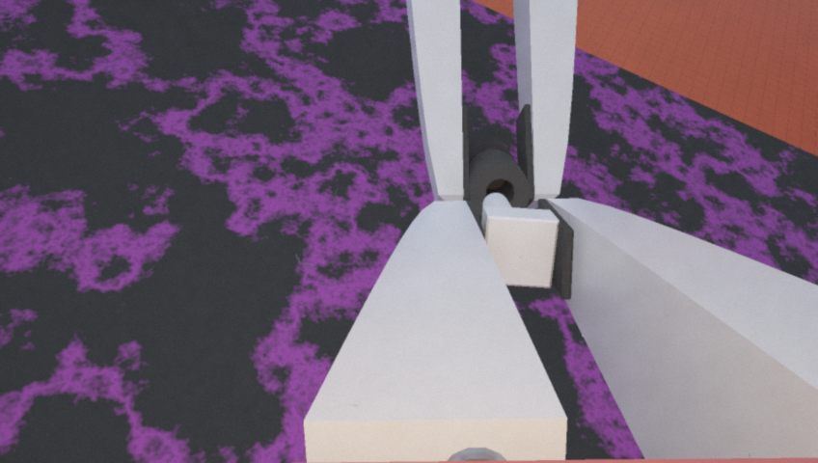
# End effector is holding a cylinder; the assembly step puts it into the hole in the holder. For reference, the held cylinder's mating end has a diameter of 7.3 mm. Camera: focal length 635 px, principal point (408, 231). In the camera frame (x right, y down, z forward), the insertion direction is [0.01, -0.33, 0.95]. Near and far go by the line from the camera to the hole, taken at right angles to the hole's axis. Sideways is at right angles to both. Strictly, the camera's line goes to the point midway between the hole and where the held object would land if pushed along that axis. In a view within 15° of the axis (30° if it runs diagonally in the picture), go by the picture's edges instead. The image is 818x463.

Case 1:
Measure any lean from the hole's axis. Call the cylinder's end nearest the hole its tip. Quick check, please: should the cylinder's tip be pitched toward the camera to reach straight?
Yes
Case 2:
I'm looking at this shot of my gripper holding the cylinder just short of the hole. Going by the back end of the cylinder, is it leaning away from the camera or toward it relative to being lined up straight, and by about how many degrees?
Toward the camera, 4°
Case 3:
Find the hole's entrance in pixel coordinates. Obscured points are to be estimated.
(500, 193)
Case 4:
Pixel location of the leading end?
(495, 205)
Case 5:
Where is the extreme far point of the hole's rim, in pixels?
(505, 205)
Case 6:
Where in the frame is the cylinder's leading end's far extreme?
(500, 216)
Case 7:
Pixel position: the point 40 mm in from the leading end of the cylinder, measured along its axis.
(515, 243)
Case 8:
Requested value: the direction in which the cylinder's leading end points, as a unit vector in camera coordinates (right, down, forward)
[0.02, -0.26, 0.97]
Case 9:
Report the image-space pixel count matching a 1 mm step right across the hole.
3.4
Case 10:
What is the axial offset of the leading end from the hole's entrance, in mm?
10.5 mm
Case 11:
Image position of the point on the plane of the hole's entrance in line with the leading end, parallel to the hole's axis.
(491, 195)
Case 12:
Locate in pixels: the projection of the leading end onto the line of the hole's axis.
(504, 203)
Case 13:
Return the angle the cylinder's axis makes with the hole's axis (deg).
4°
